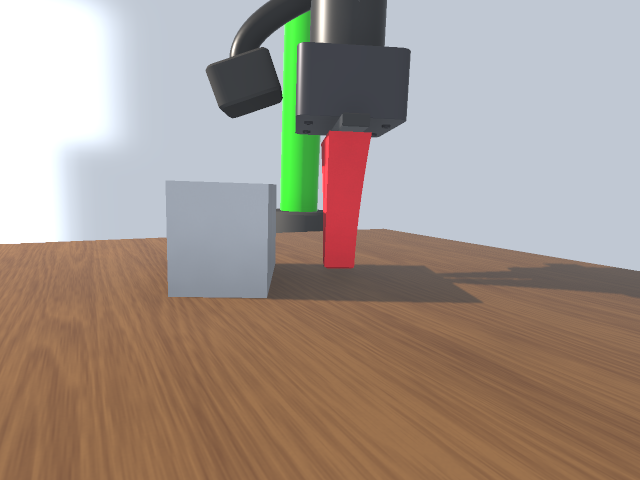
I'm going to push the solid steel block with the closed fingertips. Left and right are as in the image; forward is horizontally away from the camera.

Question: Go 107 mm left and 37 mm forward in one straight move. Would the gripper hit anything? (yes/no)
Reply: yes
